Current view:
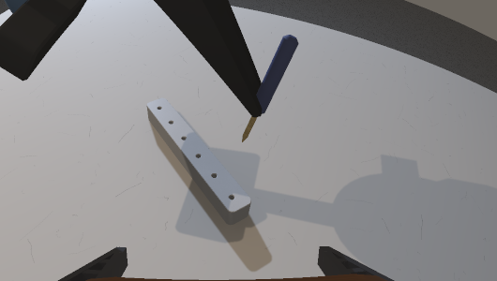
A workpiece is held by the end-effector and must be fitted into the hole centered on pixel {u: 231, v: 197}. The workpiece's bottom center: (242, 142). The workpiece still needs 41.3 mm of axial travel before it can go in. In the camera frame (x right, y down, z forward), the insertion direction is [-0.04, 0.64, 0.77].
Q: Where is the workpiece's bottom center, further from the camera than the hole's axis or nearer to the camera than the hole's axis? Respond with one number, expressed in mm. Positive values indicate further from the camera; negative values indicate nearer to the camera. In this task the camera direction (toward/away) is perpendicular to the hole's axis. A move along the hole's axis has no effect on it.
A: 9.6
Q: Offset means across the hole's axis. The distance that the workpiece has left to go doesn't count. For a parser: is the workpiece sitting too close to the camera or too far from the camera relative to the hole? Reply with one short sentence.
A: It is too far from the camera.
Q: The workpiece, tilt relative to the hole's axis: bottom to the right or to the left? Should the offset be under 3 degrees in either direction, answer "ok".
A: left
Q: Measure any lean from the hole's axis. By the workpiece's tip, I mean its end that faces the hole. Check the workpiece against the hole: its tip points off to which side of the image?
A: Left
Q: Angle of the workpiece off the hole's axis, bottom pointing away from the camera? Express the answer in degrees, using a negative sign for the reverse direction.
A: -11.3
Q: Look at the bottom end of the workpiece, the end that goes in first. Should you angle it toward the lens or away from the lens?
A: away
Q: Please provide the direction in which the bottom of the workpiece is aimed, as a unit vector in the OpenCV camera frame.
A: [-0.32, 0.71, 0.63]
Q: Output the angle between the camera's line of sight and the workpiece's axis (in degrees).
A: 58.3
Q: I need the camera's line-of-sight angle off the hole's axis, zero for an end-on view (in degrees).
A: 36.1
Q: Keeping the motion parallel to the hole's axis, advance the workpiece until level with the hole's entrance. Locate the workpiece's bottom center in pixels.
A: (235, 186)
